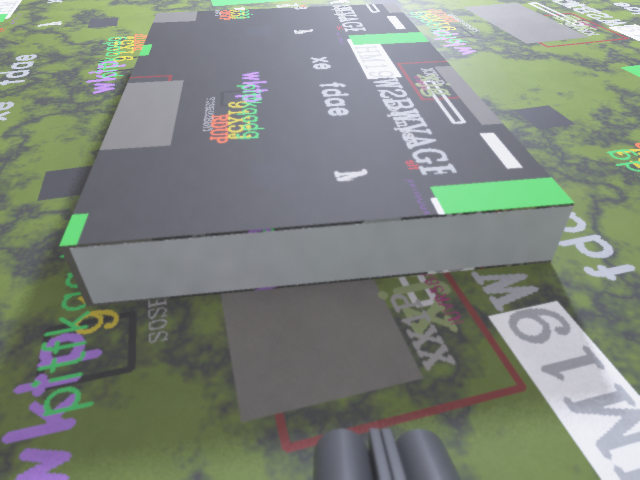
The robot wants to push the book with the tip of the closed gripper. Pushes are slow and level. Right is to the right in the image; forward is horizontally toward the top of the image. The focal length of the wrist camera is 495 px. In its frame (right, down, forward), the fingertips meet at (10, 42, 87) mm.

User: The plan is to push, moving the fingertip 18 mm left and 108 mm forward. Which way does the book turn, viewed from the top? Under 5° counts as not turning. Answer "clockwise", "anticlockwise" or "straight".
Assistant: straight

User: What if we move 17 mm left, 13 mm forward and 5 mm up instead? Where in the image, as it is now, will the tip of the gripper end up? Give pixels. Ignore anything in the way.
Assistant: (282, 400)

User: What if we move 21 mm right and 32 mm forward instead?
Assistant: (459, 335)

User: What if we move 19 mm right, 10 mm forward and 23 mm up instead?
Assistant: (501, 349)
